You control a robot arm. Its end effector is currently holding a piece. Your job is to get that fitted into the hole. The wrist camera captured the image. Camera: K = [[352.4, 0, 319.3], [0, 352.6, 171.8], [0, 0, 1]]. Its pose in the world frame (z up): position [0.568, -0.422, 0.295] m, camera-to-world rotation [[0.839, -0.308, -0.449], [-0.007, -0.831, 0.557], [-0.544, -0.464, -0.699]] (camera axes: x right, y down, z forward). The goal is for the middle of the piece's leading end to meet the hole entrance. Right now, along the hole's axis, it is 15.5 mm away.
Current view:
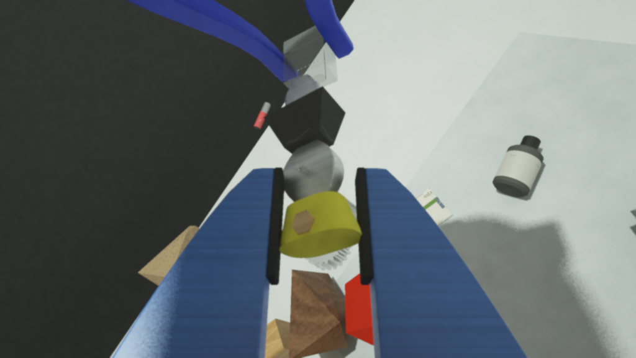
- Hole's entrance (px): [310, 82]
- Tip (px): [300, 80]
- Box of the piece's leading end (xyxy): [291, 74, 310, 86]
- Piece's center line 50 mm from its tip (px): [319, 227]
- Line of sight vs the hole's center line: 45.1 degrees
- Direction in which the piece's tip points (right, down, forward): [-0.12, -0.85, 0.52]
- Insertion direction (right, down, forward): [-0.04, -0.86, 0.51]
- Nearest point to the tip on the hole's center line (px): [311, 114]
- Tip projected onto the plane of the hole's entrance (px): [300, 46]
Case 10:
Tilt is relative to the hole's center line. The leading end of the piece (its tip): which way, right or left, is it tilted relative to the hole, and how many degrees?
Left, 4.2°
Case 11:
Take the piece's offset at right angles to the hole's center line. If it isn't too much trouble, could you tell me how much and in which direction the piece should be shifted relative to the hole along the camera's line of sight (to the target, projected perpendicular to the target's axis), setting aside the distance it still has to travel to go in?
17 mm away from the camera
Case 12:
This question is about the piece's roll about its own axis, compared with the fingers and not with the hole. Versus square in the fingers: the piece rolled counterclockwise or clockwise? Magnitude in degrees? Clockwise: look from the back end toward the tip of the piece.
Counterclockwise, 31.0 degrees
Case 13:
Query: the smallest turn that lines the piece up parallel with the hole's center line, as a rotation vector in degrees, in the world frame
[-2, 0, -4]
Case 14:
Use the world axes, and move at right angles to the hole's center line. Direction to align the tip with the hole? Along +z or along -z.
-z
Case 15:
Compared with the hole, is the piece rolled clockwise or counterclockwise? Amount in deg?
Counterclockwise, 1.4 degrees
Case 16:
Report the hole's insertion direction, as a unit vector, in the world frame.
[0.00, 1.00, 0.07]
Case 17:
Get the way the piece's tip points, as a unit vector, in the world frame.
[-0.07, 0.99, 0.09]
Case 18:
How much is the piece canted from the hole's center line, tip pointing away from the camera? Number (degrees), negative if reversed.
0.9
